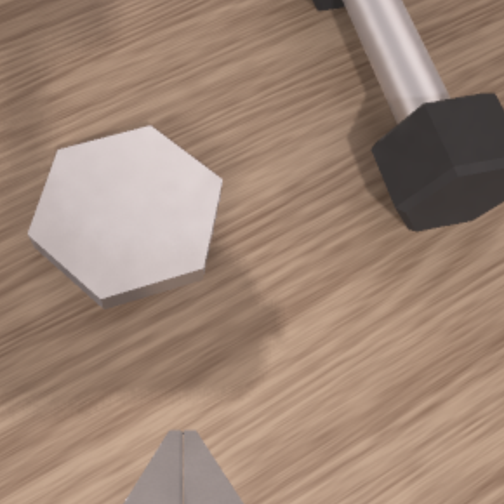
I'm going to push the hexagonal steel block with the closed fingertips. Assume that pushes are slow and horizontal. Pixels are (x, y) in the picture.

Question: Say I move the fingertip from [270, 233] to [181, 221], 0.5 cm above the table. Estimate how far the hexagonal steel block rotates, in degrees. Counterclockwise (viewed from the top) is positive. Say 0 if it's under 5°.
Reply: 0
